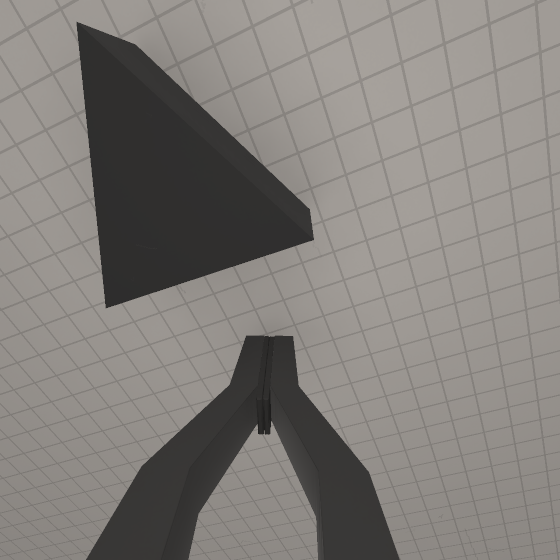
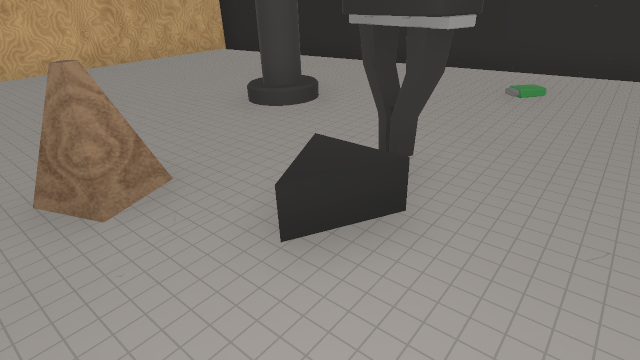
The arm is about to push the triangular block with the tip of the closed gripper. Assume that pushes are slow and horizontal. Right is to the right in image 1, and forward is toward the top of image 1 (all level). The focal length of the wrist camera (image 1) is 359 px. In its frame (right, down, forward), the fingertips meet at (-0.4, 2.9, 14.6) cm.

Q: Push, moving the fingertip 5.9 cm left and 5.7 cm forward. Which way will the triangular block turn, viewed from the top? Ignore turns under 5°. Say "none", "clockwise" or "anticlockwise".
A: clockwise

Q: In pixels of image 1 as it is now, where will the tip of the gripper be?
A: (96, 213)

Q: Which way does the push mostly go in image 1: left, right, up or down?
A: left

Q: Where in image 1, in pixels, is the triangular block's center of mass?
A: (185, 193)

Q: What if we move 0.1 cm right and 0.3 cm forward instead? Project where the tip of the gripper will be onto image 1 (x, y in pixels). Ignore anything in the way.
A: (272, 345)
